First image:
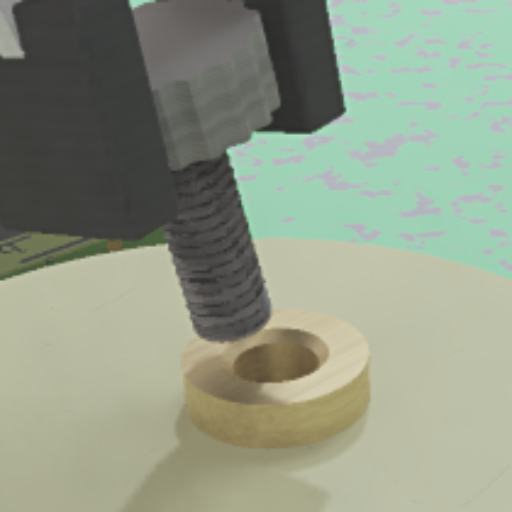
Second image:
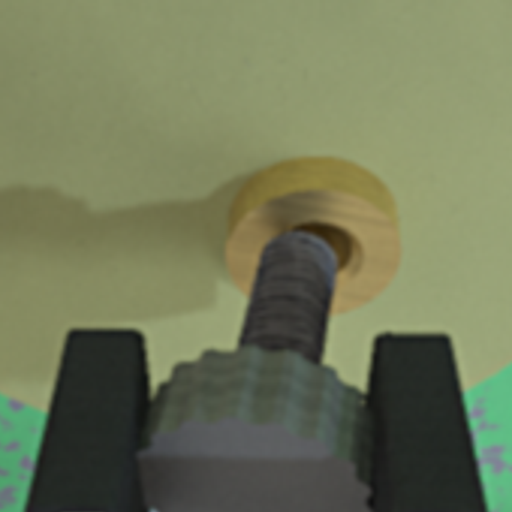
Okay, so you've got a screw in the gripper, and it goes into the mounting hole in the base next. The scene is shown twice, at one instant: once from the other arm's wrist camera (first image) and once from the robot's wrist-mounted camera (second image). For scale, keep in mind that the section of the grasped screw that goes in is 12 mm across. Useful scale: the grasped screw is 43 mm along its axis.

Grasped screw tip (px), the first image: (234, 321)
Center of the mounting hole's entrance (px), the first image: (275, 354)
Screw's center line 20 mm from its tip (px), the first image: (197, 201)
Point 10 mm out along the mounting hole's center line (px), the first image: (270, 294)
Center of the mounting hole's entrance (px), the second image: (313, 259)
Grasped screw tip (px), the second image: (298, 262)
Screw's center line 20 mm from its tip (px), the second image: (279, 358)
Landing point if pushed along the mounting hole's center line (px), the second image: (298, 235)
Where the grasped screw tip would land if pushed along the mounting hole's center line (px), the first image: (237, 354)

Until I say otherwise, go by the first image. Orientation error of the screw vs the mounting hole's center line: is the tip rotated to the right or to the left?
Right

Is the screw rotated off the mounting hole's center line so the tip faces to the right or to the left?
Right

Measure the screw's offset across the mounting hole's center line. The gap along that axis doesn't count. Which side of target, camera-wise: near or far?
Far.

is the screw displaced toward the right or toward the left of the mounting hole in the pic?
toward the left

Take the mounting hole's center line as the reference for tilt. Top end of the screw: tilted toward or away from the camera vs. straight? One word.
toward

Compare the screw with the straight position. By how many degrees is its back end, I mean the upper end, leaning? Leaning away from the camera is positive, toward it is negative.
-3.4°

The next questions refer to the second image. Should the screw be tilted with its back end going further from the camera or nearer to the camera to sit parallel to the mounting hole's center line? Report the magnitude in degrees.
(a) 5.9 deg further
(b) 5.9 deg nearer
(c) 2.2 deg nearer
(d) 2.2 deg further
a
